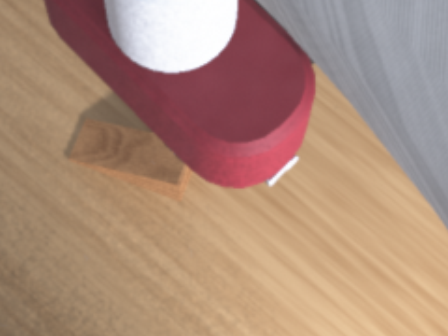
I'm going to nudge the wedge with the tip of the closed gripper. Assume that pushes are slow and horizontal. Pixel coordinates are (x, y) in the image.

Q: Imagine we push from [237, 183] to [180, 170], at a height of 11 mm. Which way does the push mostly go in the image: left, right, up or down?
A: left

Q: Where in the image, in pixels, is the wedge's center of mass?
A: [147, 160]

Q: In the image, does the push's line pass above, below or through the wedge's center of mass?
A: Through it

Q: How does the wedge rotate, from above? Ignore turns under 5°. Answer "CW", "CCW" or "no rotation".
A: no rotation
